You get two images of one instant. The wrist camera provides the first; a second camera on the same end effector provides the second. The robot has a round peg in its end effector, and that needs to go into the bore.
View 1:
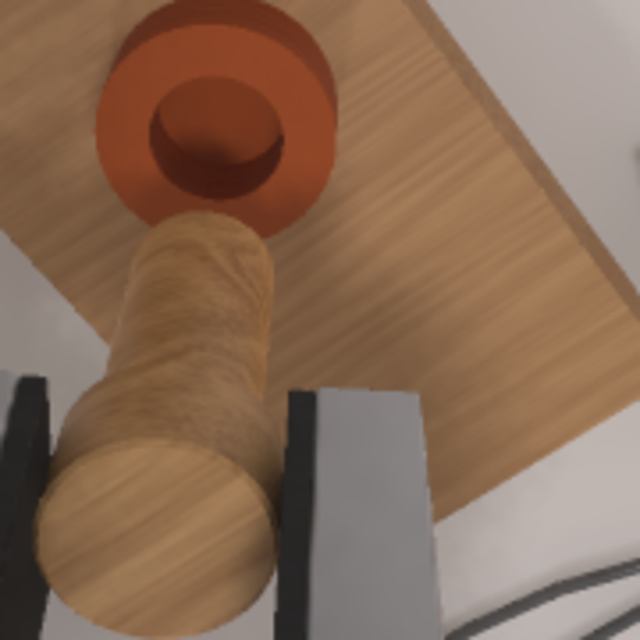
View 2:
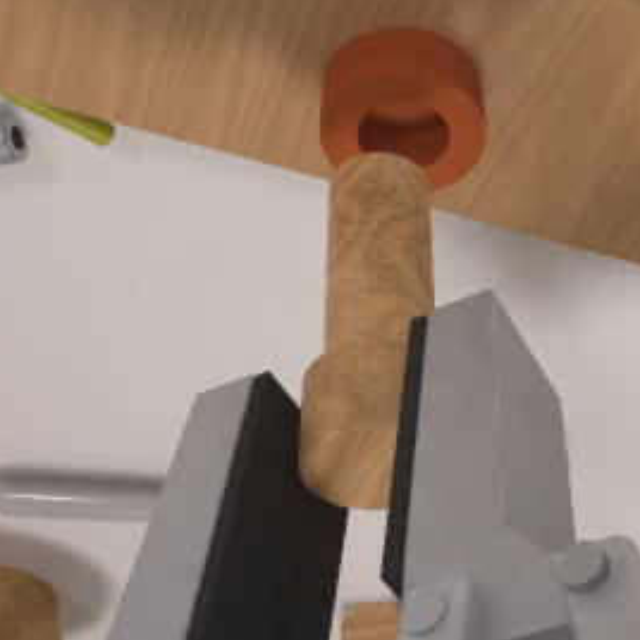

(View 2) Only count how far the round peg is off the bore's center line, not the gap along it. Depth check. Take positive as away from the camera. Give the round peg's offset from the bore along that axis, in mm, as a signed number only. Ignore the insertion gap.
-7

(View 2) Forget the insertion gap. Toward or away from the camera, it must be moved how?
Away from the camera

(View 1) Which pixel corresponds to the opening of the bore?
(216, 139)

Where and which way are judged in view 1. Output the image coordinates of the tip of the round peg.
(203, 275)

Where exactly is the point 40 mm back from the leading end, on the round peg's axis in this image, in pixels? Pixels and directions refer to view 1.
(168, 480)

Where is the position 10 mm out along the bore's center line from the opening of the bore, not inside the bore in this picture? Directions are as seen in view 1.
(210, 173)

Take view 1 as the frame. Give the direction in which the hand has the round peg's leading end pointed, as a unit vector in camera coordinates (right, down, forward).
[-0.09, -0.46, 0.89]

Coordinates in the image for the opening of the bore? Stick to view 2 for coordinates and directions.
(404, 136)

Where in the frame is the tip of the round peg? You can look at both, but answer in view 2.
(379, 189)

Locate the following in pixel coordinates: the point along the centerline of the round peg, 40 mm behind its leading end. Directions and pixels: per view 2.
(381, 406)

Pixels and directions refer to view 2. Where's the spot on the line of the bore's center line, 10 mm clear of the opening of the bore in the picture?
(405, 178)

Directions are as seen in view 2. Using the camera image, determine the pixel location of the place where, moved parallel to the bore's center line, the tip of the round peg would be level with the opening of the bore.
(379, 105)

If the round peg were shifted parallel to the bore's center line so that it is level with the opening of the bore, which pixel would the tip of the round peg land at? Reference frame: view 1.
(216, 201)
